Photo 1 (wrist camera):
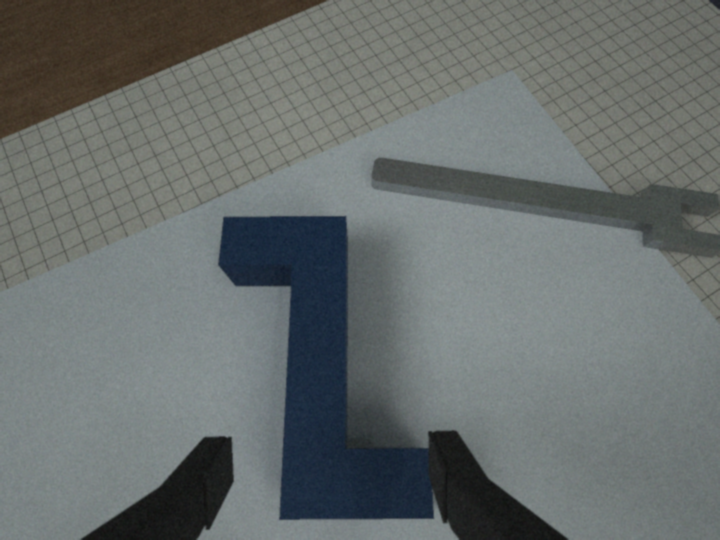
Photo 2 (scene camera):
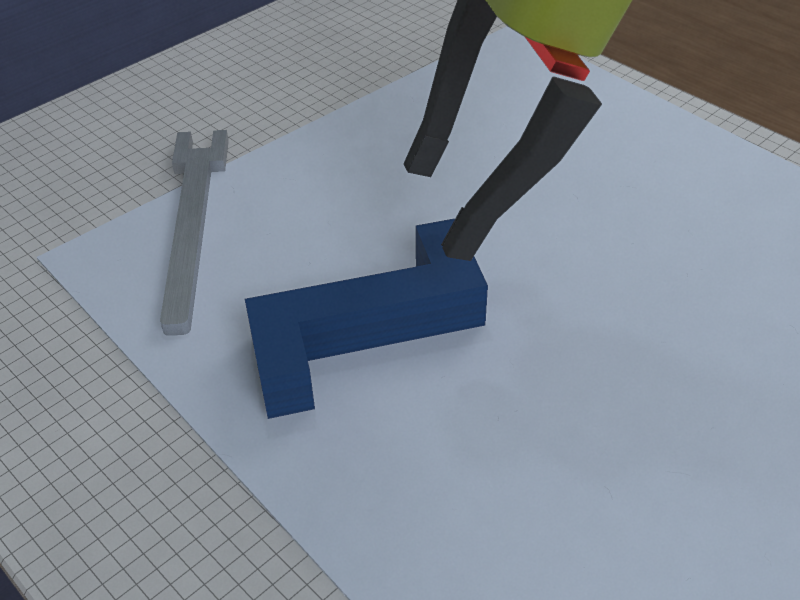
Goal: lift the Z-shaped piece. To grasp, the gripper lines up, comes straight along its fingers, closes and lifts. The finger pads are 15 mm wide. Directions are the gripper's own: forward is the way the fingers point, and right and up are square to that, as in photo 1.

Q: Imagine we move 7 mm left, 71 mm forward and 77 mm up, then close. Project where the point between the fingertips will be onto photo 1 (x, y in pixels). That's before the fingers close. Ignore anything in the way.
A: (320, 222)

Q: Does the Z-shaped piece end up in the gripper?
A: No

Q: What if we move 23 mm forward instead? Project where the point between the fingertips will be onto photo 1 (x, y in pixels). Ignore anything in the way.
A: (334, 426)

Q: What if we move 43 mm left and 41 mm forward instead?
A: (231, 410)
